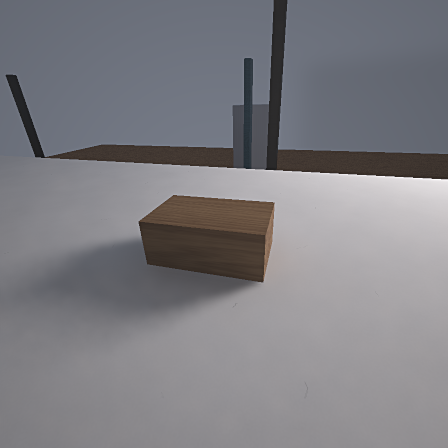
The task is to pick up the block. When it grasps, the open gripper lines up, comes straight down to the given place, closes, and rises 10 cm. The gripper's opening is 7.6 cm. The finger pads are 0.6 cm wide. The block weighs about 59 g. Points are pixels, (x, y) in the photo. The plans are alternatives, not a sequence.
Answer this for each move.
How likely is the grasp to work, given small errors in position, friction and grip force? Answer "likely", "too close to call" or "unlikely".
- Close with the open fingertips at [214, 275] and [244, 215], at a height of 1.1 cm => likely
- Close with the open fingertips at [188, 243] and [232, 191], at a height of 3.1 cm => too close to call
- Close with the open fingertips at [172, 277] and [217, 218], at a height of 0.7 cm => likely
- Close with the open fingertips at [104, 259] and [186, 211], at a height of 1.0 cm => unlikely
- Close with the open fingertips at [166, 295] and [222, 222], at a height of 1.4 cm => unlikely
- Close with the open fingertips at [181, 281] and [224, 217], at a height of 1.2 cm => likely
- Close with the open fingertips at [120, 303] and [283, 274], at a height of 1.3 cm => unlikely
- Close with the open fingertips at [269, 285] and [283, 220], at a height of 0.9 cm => unlikely
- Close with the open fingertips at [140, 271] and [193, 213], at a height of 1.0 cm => likely
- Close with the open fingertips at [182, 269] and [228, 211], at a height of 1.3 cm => likely
